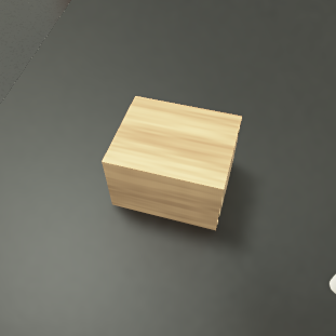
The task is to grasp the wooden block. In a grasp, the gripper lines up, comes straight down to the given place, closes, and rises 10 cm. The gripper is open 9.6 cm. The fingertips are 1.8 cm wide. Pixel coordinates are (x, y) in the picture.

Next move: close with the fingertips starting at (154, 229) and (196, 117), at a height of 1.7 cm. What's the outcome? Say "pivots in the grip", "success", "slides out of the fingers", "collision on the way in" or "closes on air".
success
